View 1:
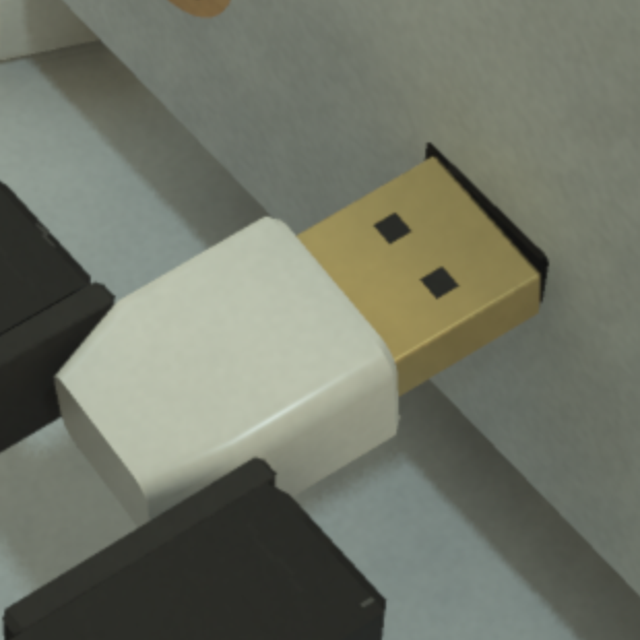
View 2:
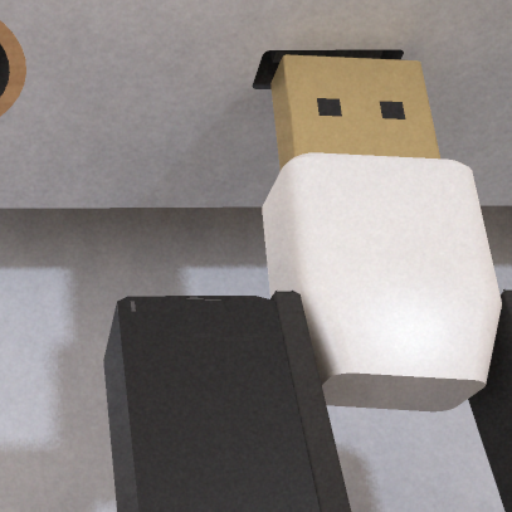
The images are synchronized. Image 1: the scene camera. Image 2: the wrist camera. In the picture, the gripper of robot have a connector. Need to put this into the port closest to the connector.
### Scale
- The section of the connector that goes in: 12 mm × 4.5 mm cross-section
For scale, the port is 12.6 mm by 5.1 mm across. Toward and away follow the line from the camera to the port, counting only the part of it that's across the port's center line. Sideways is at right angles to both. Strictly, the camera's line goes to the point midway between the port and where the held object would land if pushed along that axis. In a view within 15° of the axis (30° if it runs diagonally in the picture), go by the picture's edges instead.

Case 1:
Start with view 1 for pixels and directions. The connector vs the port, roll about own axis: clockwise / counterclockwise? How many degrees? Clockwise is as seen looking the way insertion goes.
0°
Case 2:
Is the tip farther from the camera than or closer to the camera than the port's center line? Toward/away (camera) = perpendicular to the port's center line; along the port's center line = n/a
Closer
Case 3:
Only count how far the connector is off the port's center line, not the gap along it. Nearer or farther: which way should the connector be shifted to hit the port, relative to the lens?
Farther
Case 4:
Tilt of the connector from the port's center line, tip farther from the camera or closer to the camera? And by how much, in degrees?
Closer, 7°
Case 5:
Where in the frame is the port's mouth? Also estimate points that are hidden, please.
(484, 221)
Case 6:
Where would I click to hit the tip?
(487, 233)
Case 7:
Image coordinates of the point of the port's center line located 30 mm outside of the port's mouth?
(116, 440)
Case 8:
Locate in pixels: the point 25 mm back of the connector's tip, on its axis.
(168, 420)
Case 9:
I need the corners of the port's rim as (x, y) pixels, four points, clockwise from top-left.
(426, 138), (549, 258), (542, 306), (421, 186)
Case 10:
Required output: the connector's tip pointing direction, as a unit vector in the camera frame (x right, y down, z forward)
[0.84, -0.49, 0.24]
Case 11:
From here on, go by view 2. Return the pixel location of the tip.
(343, 71)
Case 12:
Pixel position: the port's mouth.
(326, 70)
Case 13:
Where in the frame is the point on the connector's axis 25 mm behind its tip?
(384, 331)
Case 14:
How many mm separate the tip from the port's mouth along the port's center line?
0.8 mm
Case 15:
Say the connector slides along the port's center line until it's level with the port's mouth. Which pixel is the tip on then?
(341, 65)
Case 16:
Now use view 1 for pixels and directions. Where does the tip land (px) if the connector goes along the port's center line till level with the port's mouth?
(496, 227)
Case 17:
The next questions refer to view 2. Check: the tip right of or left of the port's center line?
Right
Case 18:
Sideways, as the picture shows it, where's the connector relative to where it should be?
Too far right
